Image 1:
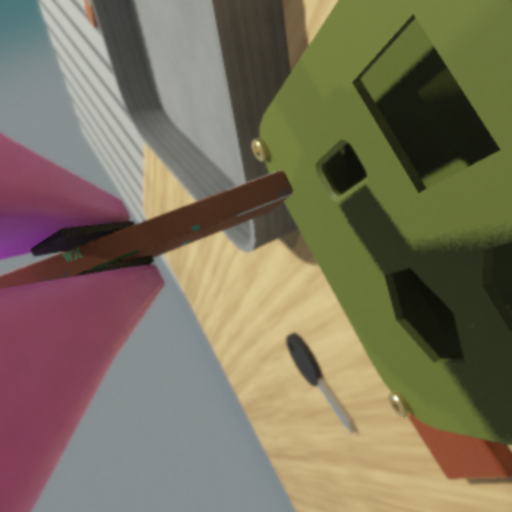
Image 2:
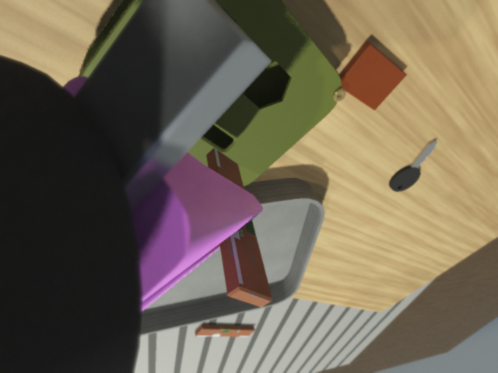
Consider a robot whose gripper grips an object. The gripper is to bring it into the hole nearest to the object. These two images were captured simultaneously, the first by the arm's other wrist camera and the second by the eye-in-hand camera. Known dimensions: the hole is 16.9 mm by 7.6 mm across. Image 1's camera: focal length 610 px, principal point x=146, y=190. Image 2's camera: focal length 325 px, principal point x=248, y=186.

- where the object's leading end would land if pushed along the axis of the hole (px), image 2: x=216, y=142
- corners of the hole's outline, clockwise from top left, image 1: x=316, y=168, x=346, y=141, x=366, y=176, x=333, y=199
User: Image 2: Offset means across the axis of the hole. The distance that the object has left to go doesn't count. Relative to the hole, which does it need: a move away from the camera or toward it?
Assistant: toward
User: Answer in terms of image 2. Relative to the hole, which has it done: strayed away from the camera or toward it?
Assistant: away
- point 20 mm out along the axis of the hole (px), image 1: x=252, y=213
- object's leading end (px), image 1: x=277, y=191
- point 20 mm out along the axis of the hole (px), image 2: x=227, y=165
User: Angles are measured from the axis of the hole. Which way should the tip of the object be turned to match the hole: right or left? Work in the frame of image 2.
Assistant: Left
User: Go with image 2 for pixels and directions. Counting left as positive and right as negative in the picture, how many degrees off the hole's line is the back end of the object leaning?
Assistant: 5°
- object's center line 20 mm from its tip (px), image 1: x=186, y=225
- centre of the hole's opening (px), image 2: x=217, y=137
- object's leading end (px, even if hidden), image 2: x=222, y=159
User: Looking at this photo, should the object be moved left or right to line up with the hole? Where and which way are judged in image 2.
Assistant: It should be moved right.
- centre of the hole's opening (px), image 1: x=339, y=172
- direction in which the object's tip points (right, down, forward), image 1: [0.92, -0.33, 0.22]
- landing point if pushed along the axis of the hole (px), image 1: x=332, y=165
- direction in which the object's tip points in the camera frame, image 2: [-0.19, -0.68, 0.71]
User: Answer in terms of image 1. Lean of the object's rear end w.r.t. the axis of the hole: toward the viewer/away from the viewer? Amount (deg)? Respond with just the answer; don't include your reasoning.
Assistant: 3 degrees toward
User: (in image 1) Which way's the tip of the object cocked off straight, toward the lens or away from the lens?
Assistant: Away
